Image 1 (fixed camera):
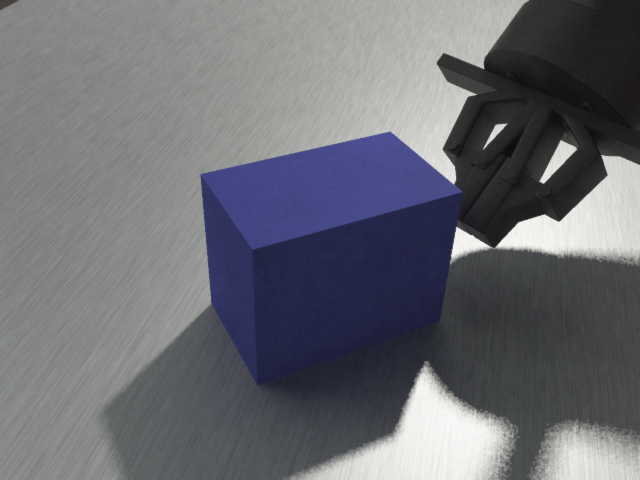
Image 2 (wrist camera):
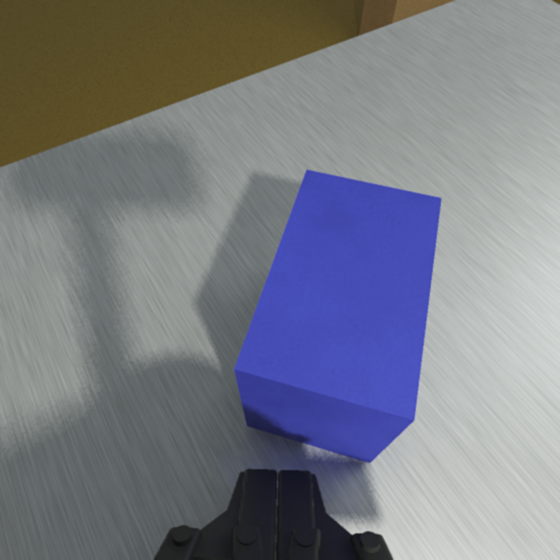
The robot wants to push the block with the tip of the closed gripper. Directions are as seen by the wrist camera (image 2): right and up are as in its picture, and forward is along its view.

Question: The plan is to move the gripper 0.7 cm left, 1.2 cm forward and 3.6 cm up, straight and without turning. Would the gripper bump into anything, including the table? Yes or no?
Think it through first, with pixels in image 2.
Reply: Path of the gripper's tip: (277, 493) to (254, 362)
Height above the table: 2.5 cm to 3.4 cm
After 1.6 cm, a finger hits the block at (295, 412).
Answer: Yes

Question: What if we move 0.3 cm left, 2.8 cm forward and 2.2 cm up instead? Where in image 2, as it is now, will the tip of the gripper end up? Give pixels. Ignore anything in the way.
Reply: (269, 392)

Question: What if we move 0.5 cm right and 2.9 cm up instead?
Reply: (293, 393)

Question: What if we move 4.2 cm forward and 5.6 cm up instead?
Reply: (277, 297)

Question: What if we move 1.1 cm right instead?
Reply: (314, 493)

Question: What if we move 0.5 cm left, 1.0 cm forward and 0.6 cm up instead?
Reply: (262, 458)
